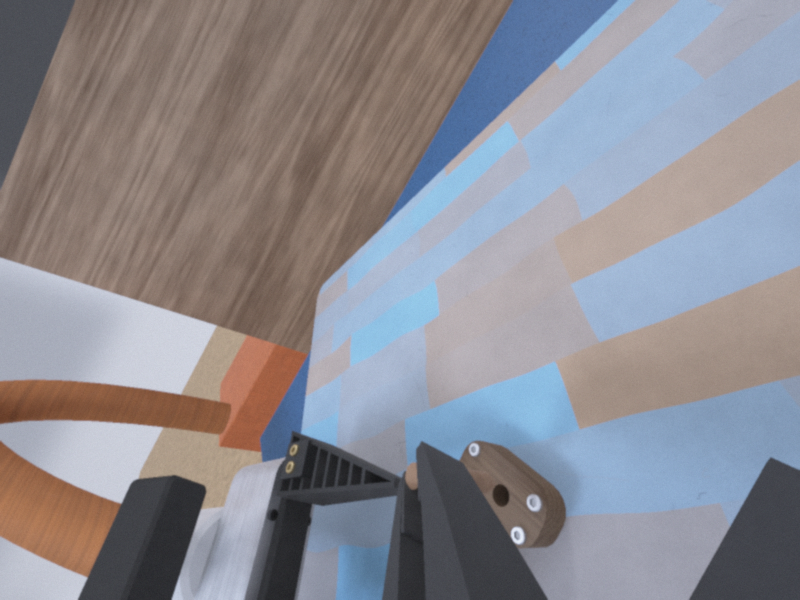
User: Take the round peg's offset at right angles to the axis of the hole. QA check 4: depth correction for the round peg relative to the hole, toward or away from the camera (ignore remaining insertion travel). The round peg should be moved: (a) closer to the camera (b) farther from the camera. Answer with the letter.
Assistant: b
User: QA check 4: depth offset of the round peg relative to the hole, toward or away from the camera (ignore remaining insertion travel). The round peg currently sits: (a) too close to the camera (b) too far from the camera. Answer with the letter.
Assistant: a
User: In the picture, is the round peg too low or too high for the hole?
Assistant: It's too high in the picture.
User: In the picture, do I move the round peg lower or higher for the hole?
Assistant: Move it lower in the picture.
